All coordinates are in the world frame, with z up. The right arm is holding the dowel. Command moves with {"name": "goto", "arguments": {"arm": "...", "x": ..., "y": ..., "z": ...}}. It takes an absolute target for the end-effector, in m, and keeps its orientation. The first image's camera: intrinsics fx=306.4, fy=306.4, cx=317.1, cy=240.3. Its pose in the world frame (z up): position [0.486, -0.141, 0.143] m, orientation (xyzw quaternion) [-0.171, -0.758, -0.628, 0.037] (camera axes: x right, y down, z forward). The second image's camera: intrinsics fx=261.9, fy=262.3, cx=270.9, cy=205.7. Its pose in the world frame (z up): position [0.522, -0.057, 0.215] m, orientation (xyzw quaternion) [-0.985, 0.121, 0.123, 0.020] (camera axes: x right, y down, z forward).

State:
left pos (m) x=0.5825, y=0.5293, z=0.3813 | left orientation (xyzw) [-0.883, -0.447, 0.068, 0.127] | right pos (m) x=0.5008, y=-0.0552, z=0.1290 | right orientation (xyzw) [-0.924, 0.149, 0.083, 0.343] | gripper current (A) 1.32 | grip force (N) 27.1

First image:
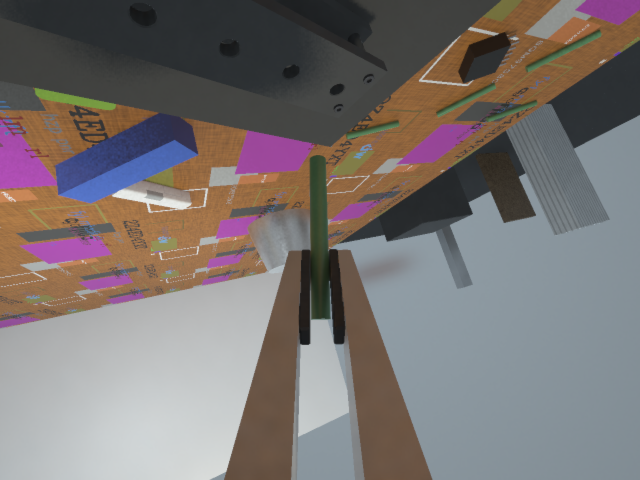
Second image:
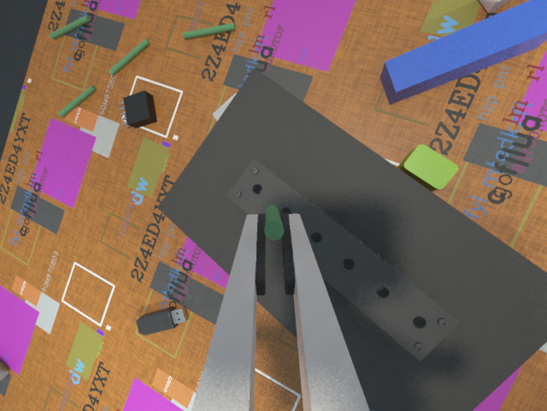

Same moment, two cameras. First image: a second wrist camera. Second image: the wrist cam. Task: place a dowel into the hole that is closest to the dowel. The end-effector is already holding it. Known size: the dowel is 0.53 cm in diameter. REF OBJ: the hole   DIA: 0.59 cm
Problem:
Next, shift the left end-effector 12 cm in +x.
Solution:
{"name": "goto", "arguments": {"arm": "left", "x": 0.7025, "y": 0.5293, "z": 0.3813}}
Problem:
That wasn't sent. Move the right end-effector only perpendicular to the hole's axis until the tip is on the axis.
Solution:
{"name": "goto", "arguments": {"arm": "right", "x": 0.5005, "y": -0.0565, "z": 0.1290}}
